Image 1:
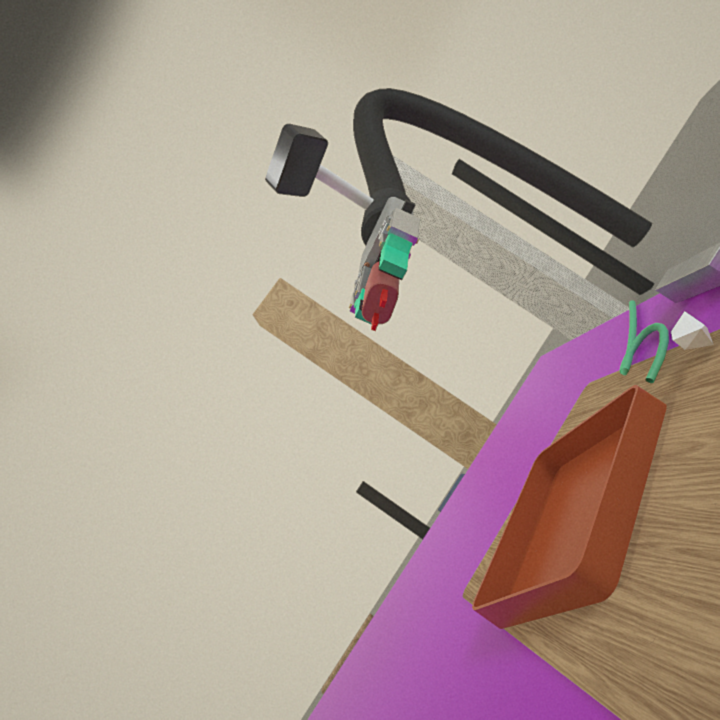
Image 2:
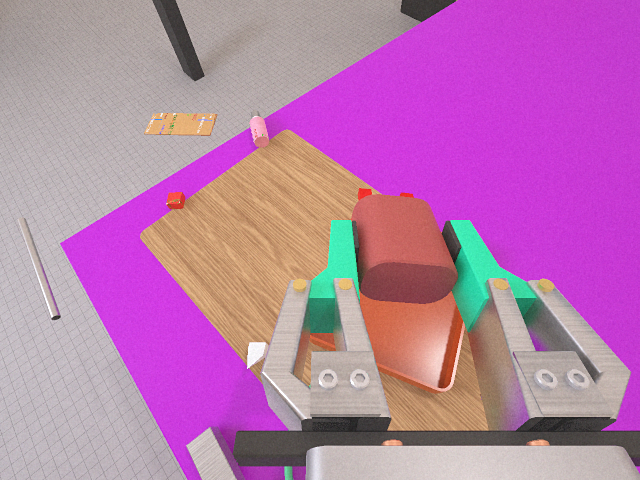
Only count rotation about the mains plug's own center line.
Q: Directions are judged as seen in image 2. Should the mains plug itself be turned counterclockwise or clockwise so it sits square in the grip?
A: Counterclockwise
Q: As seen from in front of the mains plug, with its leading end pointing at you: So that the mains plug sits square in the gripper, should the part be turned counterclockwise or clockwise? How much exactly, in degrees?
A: 6.9° clockwise
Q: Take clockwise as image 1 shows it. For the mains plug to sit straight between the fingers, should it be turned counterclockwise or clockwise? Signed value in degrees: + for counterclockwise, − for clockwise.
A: -6.9
